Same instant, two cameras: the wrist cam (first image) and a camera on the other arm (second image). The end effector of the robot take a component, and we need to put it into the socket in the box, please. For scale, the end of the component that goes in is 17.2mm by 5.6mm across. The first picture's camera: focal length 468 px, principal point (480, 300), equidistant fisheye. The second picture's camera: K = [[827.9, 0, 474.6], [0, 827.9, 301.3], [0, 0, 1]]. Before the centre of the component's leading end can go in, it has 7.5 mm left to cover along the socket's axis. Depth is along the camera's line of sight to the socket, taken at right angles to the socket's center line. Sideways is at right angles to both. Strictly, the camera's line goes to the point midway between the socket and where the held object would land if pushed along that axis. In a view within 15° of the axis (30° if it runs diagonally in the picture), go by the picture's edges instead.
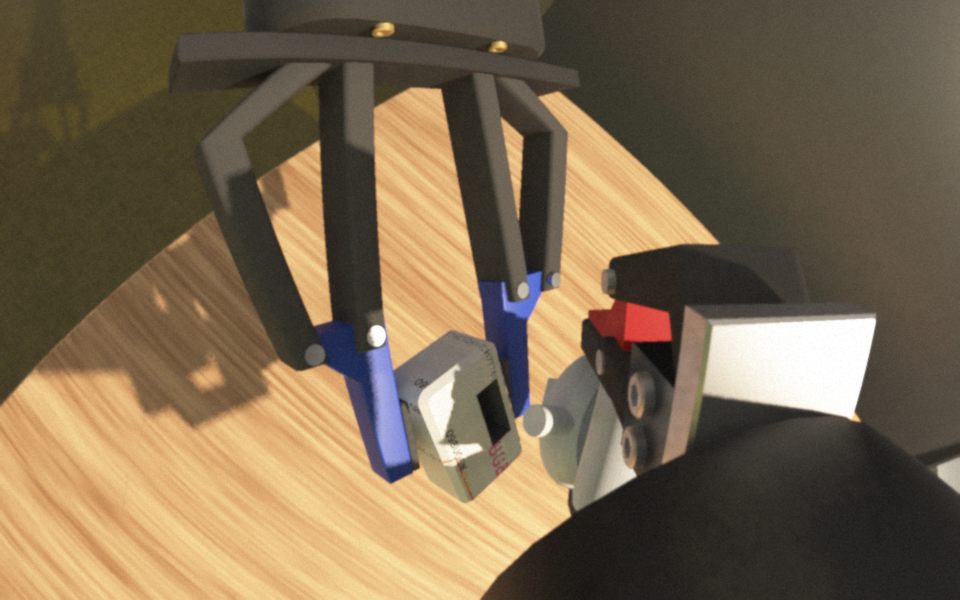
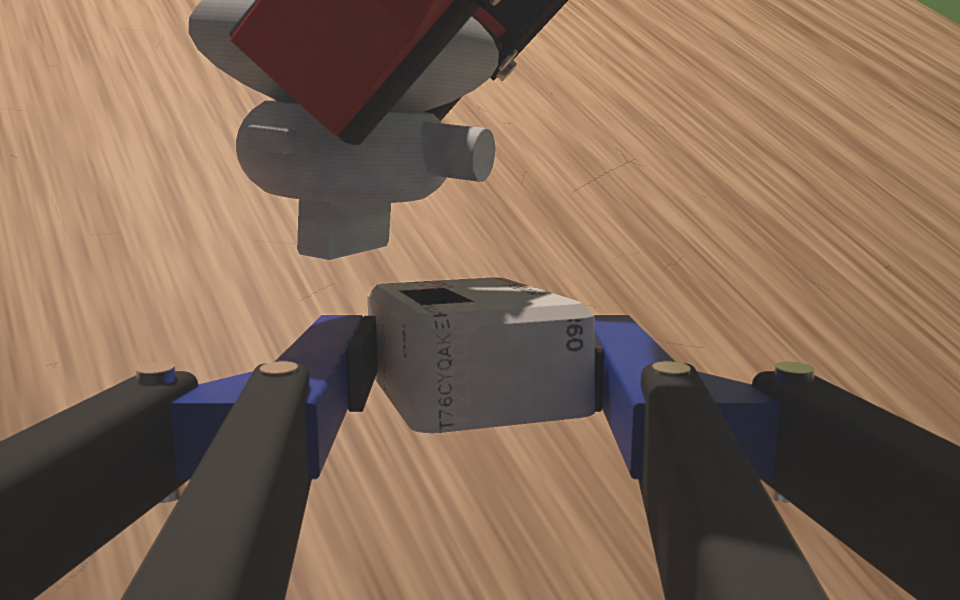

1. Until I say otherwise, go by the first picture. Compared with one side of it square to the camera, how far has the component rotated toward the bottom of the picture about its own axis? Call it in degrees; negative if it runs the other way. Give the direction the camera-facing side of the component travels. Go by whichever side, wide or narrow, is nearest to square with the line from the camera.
10
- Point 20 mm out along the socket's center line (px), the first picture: (552, 439)
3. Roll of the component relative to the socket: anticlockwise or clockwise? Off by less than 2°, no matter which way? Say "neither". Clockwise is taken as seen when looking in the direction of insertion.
Clockwise
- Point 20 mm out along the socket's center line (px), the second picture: (429, 166)
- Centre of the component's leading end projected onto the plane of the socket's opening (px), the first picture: (527, 398)
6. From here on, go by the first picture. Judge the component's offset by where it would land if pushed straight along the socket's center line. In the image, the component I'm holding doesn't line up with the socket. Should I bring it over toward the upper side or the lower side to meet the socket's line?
lower
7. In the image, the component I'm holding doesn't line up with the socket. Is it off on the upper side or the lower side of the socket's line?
upper
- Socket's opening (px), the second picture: (434, 295)
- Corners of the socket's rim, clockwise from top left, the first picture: (476, 395), (496, 377), (511, 429), (492, 446)
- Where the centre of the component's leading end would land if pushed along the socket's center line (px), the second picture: (347, 297)
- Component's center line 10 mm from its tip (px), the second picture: (348, 186)
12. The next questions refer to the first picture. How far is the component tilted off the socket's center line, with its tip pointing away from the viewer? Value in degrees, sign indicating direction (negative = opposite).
9
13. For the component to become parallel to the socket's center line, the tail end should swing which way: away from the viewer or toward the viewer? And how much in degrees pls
9° away
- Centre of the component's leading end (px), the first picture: (547, 406)
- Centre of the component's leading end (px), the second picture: (345, 250)
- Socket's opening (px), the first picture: (494, 413)
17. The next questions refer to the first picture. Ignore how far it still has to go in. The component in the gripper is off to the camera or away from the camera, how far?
Away from the camera, 11.7 mm.
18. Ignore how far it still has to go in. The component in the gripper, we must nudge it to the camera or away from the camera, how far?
To the camera, 11.7 mm.
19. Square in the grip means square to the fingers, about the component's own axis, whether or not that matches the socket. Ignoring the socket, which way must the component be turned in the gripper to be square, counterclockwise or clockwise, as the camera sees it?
It must be turned counterclockwise in the gripper.
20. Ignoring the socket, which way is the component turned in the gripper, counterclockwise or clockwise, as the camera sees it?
It's turned clockwise in the gripper.
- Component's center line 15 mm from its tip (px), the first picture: (587, 421)
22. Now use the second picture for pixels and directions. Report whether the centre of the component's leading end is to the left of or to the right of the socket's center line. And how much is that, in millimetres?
13.6 mm left
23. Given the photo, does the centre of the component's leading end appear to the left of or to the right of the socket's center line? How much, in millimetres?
13.6 mm left
